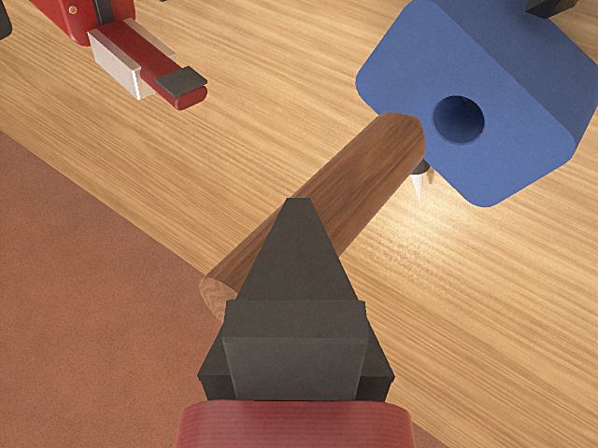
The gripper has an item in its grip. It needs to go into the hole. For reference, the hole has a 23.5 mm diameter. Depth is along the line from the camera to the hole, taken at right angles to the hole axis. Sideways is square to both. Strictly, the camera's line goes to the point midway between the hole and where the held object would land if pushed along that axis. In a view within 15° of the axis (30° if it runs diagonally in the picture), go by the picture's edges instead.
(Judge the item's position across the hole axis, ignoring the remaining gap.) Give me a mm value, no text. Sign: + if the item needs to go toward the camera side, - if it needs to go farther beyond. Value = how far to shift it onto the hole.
-12
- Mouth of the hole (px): x=457, y=120
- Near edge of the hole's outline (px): x=474, y=103
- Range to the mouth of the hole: 22.0 cm

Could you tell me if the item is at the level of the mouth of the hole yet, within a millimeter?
No
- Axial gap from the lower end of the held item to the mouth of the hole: 37 mm
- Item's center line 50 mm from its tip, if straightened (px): x=344, y=195
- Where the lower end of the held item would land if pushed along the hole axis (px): x=451, y=84
